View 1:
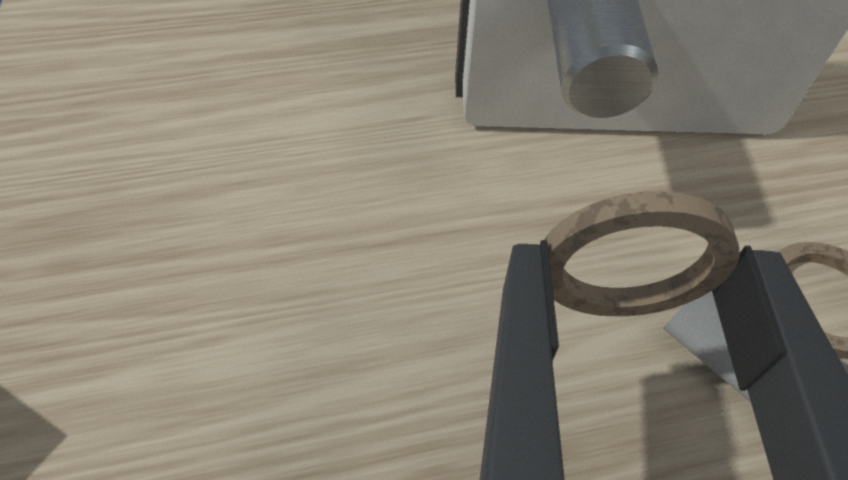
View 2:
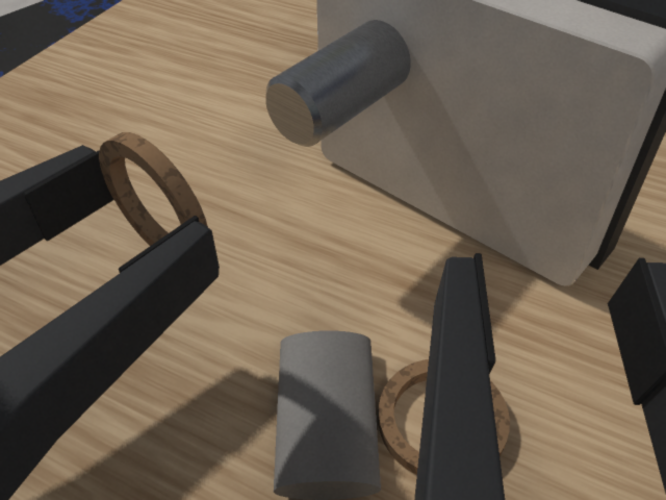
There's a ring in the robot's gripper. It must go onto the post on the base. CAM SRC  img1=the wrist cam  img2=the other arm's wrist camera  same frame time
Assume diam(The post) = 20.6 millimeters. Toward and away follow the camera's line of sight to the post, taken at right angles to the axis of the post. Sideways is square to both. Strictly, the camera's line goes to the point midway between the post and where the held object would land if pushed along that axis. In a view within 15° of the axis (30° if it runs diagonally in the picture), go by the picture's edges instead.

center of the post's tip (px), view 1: (610, 88)
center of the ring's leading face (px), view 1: (632, 250)
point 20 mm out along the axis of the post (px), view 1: (624, 156)
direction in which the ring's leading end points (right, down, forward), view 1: [0.02, -0.81, 0.58]
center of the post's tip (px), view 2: (289, 114)
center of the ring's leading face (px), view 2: (161, 196)
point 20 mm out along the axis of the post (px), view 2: (234, 150)
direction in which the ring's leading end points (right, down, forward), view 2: [0.65, -0.56, 0.52]
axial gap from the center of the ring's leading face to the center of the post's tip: 0.042 m
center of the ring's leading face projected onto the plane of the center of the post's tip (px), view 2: (284, 116)
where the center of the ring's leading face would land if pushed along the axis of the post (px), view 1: (600, 92)
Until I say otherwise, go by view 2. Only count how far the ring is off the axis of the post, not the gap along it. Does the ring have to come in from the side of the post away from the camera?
Yes
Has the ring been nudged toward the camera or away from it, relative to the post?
Away from it
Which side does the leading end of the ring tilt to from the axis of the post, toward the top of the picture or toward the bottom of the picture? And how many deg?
0°
